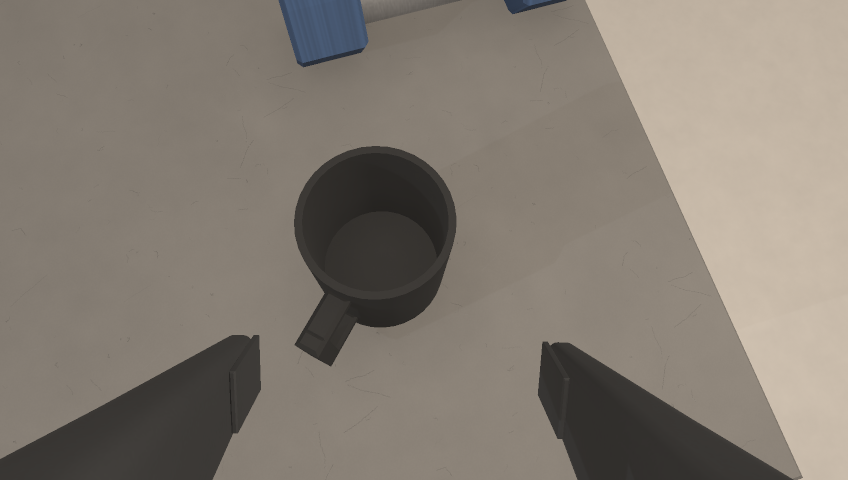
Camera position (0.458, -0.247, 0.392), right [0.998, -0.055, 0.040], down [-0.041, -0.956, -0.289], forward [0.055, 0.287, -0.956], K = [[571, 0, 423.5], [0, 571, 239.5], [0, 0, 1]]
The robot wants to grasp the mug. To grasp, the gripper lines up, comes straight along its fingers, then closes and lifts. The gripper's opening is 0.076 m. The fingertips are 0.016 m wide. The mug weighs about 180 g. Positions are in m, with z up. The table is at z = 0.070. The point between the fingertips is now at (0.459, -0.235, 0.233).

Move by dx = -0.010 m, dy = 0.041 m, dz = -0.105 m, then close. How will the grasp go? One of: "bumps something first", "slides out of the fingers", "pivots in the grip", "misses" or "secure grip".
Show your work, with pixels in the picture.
Open fingertips: (293, 293) and (455, 297)
Their height above the table: 0.058 m
Way in: clear.
The fingers overlap it by 0.025 m from their tips.
Width at the pads: 0.055 m
Once gripped, the pads press on it head-on.
Weight: about 180 g
Center of mass: (373, 259)
The pads can hold that.
Answer: secure grip
